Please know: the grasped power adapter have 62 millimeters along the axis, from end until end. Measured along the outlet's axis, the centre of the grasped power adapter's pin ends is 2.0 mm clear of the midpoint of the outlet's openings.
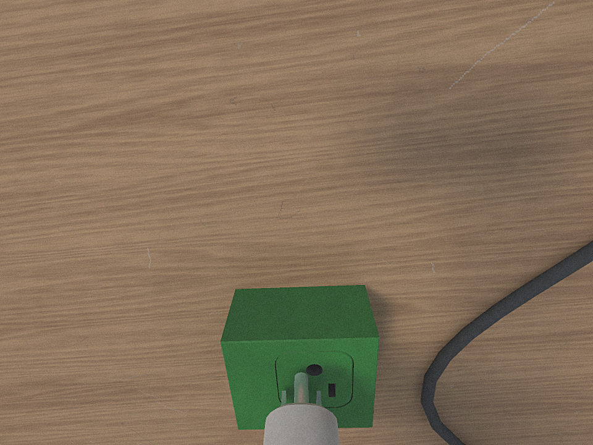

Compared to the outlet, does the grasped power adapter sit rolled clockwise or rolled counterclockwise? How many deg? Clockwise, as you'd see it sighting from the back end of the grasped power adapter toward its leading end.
clockwise, 3°
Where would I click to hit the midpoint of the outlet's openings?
(314, 381)
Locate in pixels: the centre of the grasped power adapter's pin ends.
(301, 386)
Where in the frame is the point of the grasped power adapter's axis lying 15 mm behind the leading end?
(301, 428)
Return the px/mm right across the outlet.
2.7
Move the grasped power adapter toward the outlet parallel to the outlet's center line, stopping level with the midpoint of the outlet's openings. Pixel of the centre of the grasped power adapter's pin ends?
(301, 381)
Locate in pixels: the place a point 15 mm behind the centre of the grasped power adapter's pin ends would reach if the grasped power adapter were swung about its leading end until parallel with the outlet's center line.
(301, 427)
